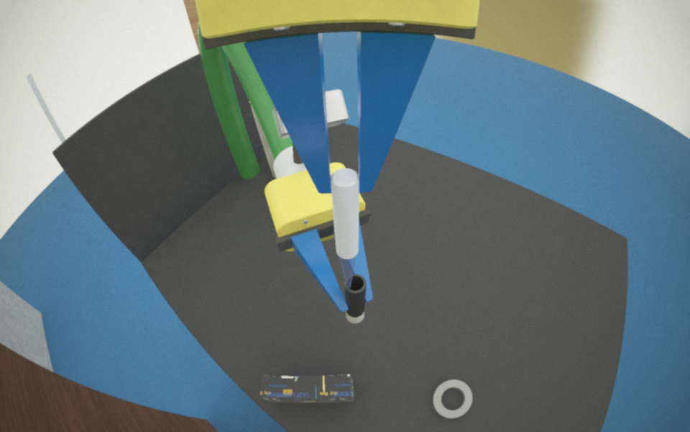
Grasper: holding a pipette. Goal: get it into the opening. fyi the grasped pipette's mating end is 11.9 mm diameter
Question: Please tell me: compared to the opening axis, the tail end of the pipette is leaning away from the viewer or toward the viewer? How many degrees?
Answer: 0 degrees
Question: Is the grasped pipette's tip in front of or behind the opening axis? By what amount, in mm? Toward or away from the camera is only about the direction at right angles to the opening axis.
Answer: 3.7 mm in front
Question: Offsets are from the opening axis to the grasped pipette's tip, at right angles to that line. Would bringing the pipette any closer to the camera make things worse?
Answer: Yes
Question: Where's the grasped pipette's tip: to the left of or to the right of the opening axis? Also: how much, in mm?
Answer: 5.2 mm left
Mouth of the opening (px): (355, 283)
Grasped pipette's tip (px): (348, 287)
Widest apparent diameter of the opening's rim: 17 px
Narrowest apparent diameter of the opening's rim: 15 px
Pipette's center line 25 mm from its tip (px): (348, 270)
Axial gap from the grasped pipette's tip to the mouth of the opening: 0.1 mm
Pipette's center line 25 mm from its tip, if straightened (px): (348, 270)
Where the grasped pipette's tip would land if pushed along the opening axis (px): (348, 287)
